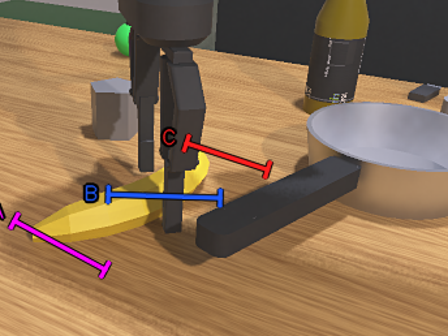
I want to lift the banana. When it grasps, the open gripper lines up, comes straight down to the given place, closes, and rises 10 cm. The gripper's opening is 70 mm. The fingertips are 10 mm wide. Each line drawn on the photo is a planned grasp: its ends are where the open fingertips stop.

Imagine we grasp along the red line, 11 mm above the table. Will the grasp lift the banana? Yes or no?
No
